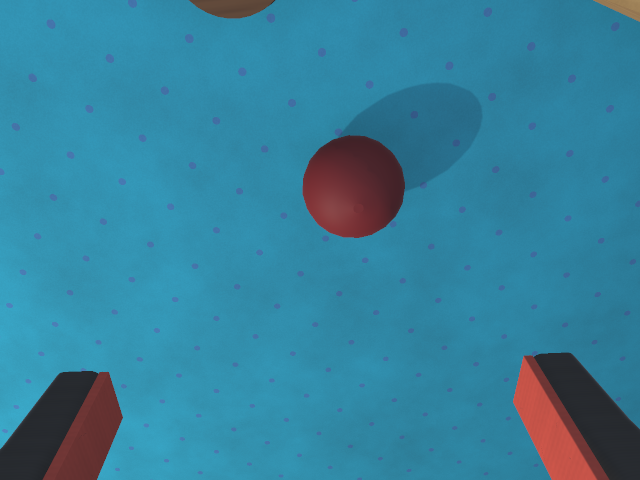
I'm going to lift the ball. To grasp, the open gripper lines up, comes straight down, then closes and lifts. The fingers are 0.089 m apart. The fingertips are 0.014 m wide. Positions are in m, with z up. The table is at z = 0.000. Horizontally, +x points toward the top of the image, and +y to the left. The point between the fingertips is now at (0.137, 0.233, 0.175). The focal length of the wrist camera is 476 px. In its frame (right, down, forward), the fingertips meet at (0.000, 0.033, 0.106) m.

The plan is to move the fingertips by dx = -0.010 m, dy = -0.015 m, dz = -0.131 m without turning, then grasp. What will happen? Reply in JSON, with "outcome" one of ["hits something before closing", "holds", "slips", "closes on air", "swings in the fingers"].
{"outcome": "slips"}

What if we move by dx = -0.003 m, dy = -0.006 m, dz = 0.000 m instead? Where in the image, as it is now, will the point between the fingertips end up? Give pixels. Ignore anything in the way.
(345, 394)

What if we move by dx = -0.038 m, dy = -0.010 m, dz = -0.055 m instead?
(343, 350)

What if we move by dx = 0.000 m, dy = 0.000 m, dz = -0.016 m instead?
(316, 338)

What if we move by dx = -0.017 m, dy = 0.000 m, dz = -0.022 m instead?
(315, 374)
